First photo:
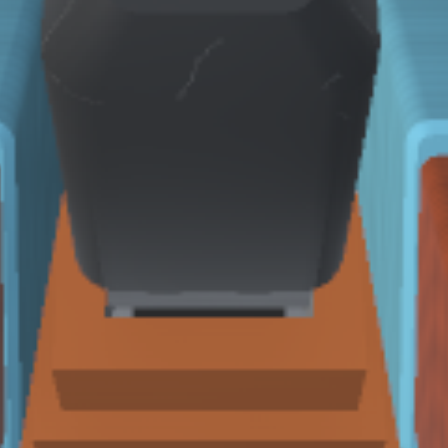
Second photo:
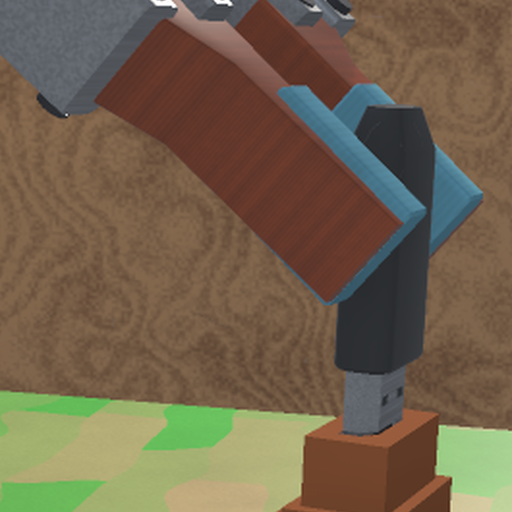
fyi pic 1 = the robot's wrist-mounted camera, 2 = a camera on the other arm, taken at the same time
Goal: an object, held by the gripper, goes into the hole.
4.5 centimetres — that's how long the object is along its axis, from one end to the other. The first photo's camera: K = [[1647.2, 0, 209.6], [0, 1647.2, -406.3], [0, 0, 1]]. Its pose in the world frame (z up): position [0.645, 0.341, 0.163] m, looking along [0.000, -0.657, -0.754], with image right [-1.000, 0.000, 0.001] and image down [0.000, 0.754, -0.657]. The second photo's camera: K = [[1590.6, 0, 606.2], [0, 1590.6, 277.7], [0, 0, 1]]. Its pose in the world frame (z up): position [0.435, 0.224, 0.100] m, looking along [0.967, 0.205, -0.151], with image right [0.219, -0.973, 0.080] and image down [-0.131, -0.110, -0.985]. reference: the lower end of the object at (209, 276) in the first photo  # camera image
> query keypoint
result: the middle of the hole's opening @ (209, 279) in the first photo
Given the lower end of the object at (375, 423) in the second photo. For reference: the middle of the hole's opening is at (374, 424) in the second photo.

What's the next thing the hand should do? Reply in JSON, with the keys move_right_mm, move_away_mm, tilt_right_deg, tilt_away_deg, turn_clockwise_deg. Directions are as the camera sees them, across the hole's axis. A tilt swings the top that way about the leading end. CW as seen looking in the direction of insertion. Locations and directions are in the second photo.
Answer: {"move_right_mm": -0.1, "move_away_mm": 0.0, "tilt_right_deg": 0, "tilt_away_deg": 0, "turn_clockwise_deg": 0}
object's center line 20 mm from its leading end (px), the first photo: (209, 164)
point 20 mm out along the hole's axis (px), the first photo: (209, 168)
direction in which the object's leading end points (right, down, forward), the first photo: [0.00, 0.66, 0.75]
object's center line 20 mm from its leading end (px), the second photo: (384, 285)
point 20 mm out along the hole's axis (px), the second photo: (382, 286)
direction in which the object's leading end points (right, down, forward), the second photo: [-0.08, 0.98, 0.15]
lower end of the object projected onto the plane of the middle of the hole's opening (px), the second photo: (375, 424)
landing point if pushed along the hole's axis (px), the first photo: (209, 277)
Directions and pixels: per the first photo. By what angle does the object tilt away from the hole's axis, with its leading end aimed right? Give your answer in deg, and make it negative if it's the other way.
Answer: 0
